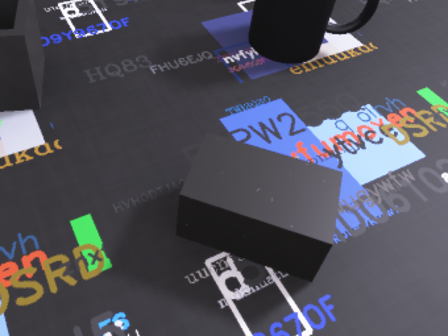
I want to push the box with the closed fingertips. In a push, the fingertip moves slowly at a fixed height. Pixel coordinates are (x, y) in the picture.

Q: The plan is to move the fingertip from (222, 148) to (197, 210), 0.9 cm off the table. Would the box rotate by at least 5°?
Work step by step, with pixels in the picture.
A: In the picture, it goes mostly down.
The center of mass is at (257, 204). Projected to the push's height, it's at (253, 216).
The push's line passes left of the center of mass.
Pushing down, left of the center of mass, turns it counterclockwise.
Answer: Yes
